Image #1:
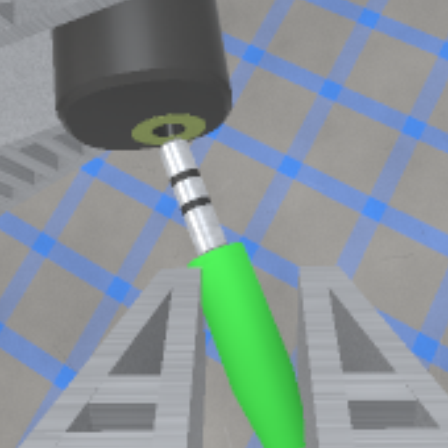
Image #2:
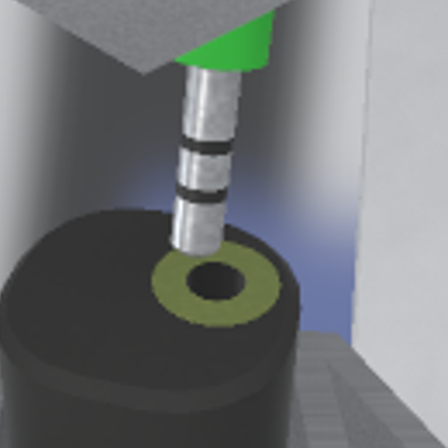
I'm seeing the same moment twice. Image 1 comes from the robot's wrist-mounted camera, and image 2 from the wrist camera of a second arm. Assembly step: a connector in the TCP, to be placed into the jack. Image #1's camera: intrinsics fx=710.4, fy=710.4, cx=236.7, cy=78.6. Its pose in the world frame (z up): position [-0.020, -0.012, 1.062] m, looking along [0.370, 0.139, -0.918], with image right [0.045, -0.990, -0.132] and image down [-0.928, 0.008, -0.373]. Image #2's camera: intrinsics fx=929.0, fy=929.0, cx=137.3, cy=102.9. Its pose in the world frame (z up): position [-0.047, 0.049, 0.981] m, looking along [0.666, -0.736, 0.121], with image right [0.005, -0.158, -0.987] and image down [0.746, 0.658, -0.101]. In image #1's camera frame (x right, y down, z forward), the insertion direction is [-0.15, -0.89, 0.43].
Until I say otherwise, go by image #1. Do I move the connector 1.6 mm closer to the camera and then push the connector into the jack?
No. That move goes the wrong way. Tilt the connector's rear end 13.3° left, pivoting on its tip. Move the connector 1.6 mm farther from the camera. Then slide it straight in.
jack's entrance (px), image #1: (169, 130)
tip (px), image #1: (171, 143)
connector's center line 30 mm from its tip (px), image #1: (272, 403)
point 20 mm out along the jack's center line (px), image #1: (189, 299)
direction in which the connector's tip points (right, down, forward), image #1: [-0.38, -0.85, 0.38]
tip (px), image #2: (195, 249)
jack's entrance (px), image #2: (215, 281)
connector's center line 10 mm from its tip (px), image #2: (210, 114)
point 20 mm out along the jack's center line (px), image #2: (224, 23)
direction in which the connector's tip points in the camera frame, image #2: [-0.08, 0.95, 0.30]
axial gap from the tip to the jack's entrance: 2.3 mm
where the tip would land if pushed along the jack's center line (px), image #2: (194, 275)
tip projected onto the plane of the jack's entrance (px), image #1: (169, 124)
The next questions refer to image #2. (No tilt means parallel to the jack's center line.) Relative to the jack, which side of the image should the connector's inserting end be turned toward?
Right
